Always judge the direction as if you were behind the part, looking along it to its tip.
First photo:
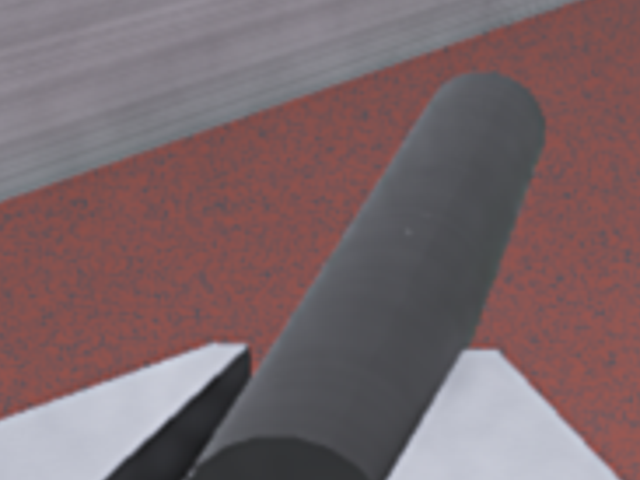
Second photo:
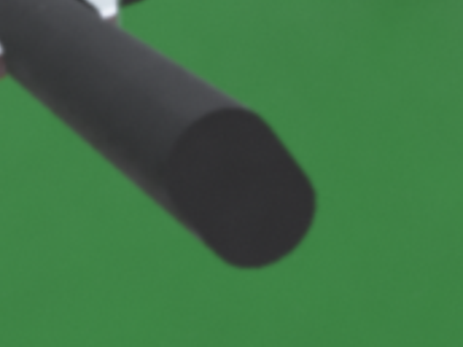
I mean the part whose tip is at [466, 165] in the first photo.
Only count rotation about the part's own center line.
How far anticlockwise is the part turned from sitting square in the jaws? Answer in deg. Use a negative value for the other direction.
-26.0

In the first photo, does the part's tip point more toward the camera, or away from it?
away
